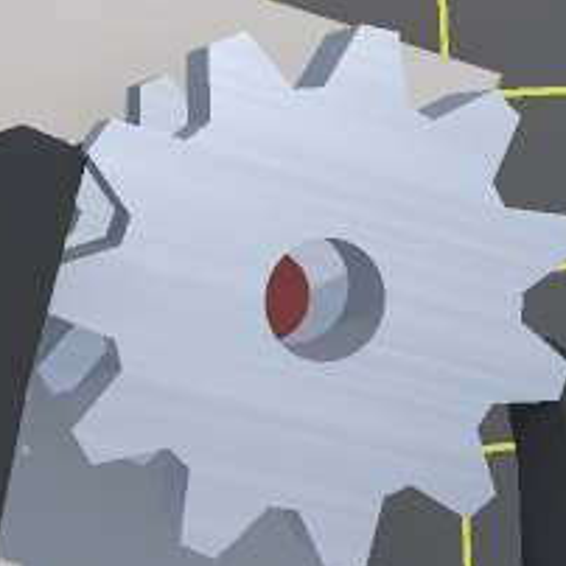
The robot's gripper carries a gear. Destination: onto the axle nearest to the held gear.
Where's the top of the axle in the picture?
[263, 296]
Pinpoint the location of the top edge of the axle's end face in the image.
[263, 248]
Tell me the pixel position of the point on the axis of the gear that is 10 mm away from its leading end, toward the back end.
[322, 298]
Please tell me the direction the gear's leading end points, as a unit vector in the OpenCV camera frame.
[-0.25, -0.04, 0.97]
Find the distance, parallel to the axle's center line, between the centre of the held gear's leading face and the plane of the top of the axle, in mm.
Can't tell exactly when looking along the axis: probably 7 to 21 mm. A side view would help.
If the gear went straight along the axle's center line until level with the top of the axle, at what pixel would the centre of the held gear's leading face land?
[270, 274]
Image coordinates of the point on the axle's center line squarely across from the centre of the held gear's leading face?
[286, 310]
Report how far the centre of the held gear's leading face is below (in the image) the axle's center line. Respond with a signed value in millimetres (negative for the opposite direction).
-2.1
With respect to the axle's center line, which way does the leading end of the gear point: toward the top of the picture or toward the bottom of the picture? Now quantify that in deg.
Down, 1°
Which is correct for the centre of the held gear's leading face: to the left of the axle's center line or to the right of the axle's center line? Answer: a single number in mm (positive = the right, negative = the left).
0.7
